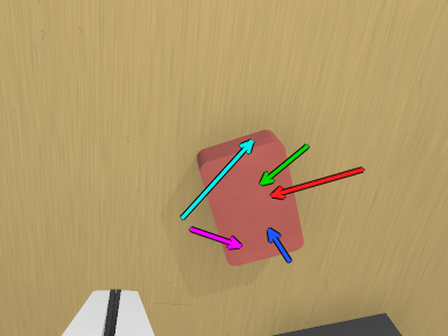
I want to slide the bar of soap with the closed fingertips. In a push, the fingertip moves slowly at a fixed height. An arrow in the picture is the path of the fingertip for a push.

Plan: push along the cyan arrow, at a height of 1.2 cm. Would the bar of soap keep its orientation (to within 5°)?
No
